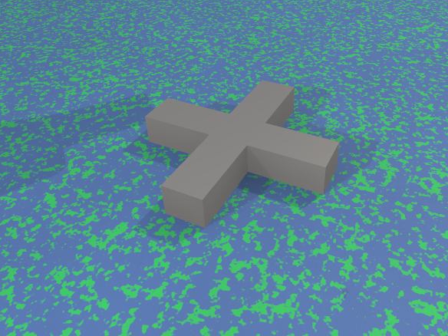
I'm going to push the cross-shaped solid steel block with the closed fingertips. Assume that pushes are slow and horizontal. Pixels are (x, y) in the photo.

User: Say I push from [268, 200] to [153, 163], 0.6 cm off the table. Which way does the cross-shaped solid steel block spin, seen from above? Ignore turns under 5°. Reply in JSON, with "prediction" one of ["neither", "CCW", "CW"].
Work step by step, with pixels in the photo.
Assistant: In the photo, it goes mostly left.
The center of mass is at [238, 141].
The push's line passes below the center of mass.
Pushing left, below the center of mass, turns it clockwise.
Answer: {"prediction": "CW"}
